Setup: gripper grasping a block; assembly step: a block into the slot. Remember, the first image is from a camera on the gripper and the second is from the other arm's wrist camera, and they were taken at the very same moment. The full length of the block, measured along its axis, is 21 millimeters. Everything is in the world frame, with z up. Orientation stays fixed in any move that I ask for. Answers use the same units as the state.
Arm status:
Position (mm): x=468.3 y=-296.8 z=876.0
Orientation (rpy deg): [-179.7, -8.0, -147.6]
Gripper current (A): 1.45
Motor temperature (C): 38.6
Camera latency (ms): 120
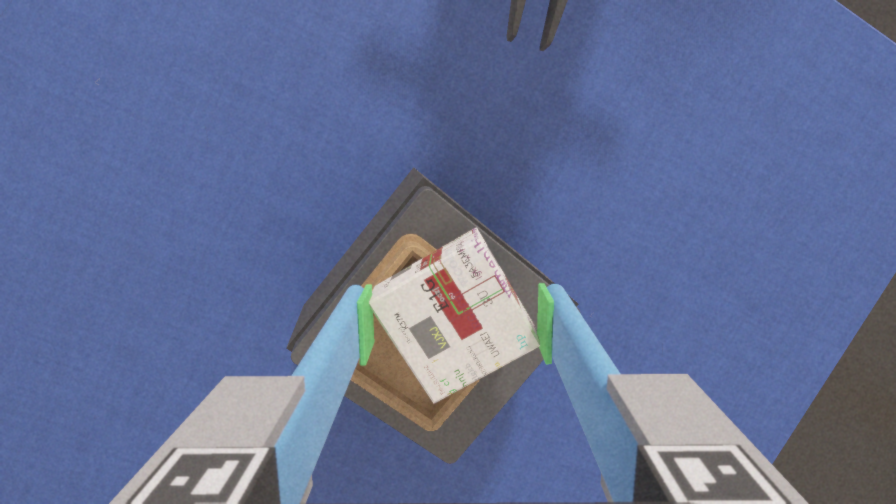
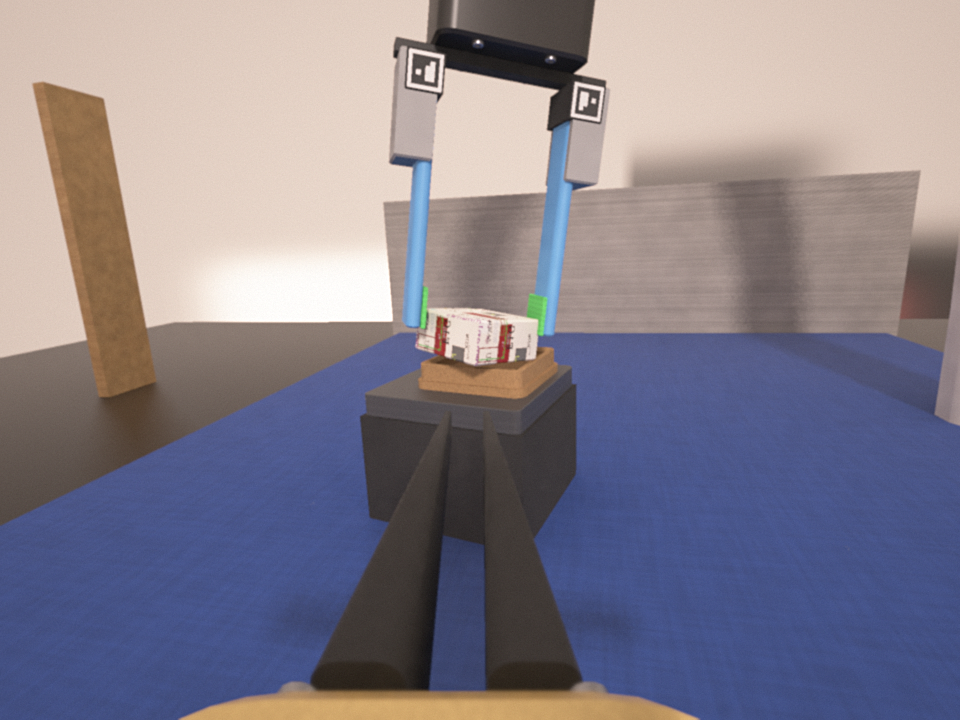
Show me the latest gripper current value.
1.45 A
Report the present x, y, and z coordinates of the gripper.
x=468.3 y=-296.8 z=876.0
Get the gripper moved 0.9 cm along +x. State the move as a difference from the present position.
x=9.0 y=0.0 z=0.0
